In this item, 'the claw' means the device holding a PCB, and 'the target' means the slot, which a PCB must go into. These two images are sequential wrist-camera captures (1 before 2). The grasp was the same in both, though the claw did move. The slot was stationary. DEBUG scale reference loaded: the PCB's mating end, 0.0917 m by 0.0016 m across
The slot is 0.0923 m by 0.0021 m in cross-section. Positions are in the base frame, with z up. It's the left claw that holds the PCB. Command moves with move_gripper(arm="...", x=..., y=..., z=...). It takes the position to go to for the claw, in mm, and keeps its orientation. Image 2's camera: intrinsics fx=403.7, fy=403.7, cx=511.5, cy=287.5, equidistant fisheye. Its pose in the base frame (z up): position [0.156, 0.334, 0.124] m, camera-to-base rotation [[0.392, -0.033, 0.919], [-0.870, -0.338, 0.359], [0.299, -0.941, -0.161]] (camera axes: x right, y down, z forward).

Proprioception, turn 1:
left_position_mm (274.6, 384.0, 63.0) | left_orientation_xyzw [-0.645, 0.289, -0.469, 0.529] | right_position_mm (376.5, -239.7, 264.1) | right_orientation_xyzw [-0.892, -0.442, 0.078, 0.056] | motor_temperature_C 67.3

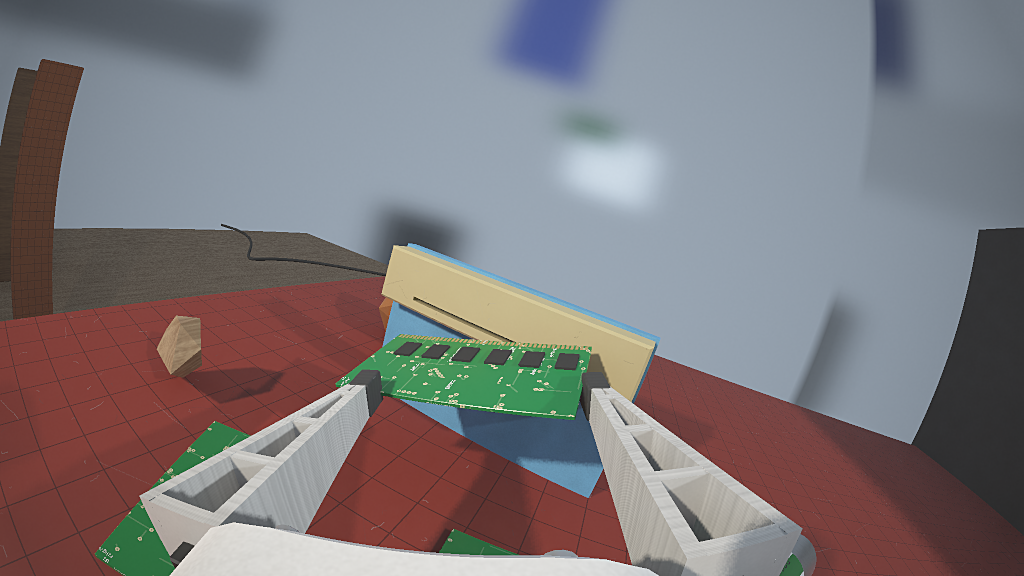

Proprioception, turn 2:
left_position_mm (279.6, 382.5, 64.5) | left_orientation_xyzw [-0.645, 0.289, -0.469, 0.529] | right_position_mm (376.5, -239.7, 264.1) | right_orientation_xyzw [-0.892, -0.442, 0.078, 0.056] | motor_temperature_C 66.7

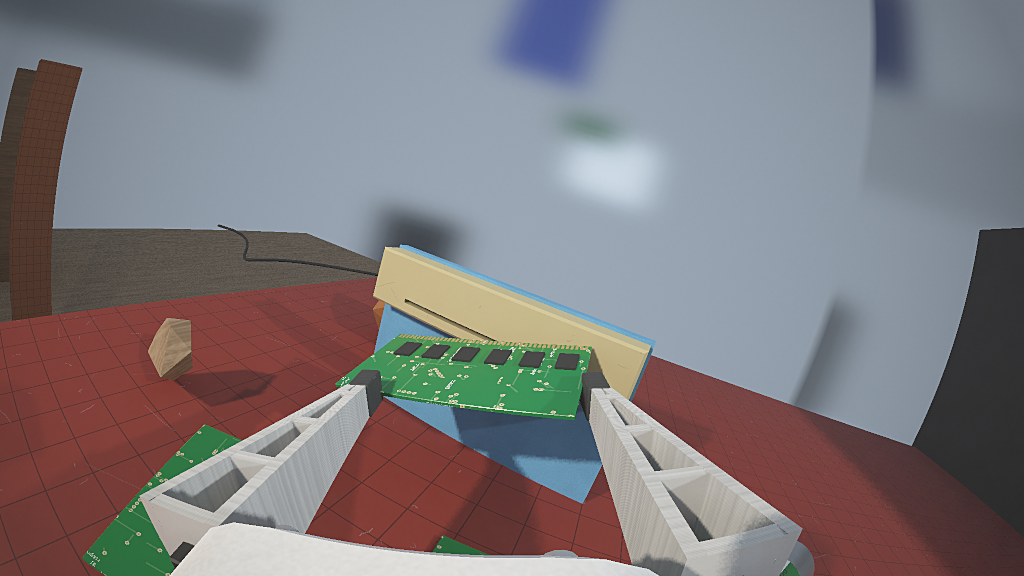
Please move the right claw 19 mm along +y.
move_gripper(arm="right", x=376.5, y=-220.7, z=264.1)

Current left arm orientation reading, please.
[-0.645, 0.289, -0.469, 0.529]
